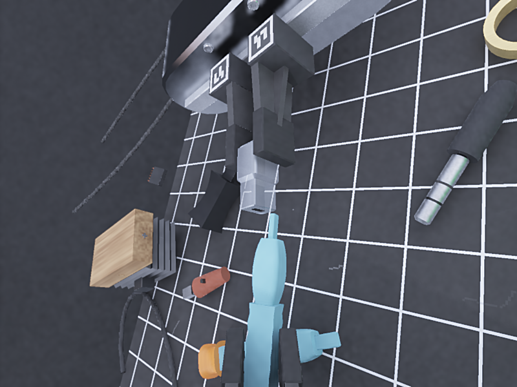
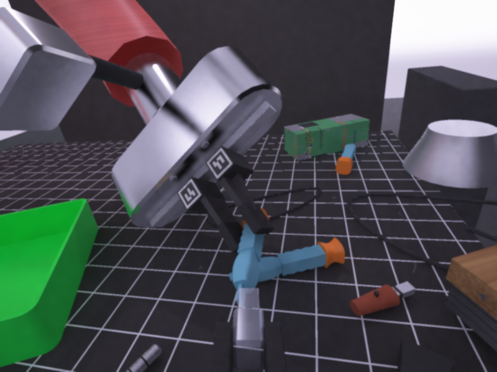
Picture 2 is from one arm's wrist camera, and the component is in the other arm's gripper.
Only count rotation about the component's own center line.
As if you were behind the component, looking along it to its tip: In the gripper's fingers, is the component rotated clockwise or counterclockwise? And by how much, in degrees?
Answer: counterclockwise, 22 degrees
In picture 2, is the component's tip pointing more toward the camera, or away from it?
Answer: toward
